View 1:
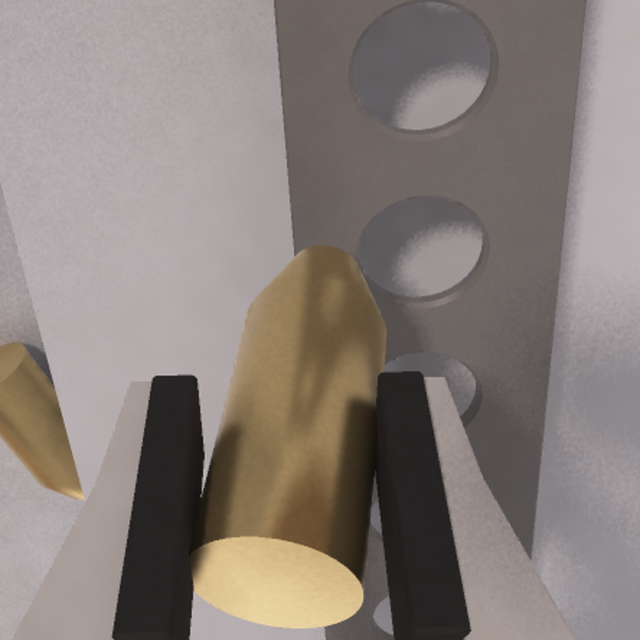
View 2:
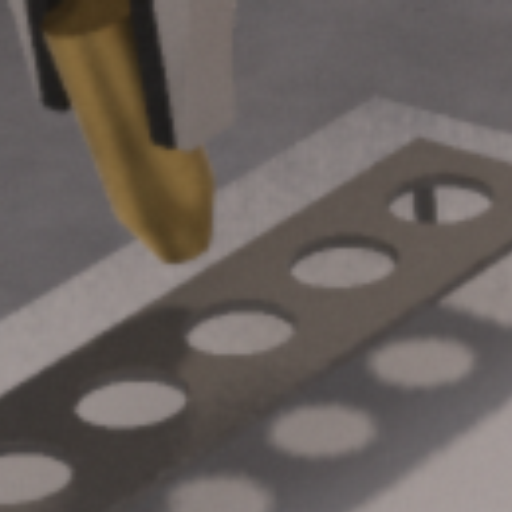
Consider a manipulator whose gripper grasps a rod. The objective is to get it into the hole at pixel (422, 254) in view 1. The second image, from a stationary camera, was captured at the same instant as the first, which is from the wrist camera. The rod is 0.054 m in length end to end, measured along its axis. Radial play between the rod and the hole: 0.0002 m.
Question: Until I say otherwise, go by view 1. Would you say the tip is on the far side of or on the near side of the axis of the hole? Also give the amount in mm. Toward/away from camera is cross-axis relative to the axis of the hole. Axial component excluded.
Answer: 7.1 mm to the near side

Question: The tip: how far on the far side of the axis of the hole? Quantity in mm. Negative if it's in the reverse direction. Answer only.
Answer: -7.1

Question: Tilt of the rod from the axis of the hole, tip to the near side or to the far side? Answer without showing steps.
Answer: Near side

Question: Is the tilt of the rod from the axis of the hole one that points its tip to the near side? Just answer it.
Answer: Yes

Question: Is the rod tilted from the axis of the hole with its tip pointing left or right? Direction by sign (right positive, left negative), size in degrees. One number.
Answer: 11

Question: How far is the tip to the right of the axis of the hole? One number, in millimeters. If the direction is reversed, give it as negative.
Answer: -16.7

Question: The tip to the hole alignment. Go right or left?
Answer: Right

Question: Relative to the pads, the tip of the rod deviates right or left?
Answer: Right

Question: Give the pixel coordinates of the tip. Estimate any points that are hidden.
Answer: (325, 270)

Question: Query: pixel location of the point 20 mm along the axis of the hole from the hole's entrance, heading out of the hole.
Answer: (440, 322)

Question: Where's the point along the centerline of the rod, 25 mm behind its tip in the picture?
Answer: (305, 391)

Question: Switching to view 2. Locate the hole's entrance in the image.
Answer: (239, 326)

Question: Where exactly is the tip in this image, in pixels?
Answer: (185, 249)

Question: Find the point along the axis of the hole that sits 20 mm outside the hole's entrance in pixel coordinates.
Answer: (232, 236)

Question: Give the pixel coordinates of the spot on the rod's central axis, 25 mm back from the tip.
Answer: (144, 141)

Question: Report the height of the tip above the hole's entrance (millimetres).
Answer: 10.5

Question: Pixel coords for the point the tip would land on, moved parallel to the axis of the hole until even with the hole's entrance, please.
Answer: (189, 295)

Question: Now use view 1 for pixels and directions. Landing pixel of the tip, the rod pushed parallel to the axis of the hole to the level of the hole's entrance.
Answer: (322, 237)

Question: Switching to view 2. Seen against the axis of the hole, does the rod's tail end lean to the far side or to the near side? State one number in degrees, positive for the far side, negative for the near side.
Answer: -1
